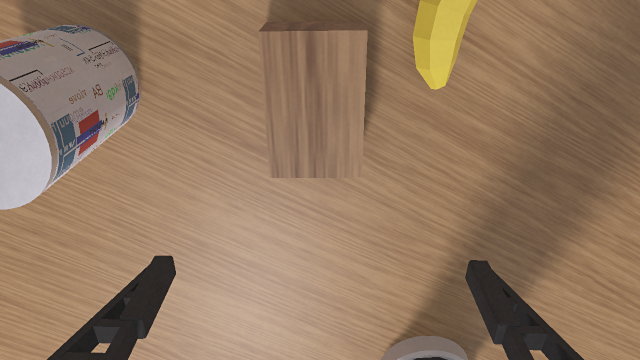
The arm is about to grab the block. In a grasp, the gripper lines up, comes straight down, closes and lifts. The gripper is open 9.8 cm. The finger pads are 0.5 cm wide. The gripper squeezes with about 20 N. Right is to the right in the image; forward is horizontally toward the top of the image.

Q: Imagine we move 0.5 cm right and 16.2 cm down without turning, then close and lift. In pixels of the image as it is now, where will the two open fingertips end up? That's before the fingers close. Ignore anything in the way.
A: (258, 109) and (402, 111)

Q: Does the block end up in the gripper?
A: Yes

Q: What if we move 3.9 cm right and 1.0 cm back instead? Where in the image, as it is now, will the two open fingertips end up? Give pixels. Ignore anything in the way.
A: (290, 288) and (573, 292)

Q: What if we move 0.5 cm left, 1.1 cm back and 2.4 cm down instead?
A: (187, 247) and (431, 251)

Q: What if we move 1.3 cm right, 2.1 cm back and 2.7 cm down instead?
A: (234, 261) and (470, 265)

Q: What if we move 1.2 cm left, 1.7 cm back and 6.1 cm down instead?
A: (196, 211) and (398, 214)

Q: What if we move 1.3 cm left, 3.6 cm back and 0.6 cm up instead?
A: (149, 353) and (418, 357)
